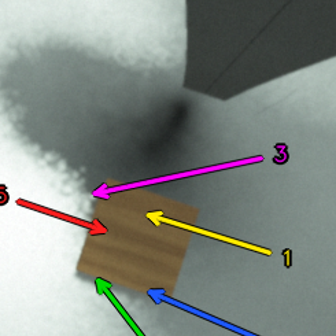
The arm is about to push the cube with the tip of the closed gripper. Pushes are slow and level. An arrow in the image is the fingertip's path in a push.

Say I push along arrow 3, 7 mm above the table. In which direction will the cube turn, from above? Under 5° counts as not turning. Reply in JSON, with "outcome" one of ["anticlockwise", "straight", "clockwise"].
{"outcome": "anticlockwise"}
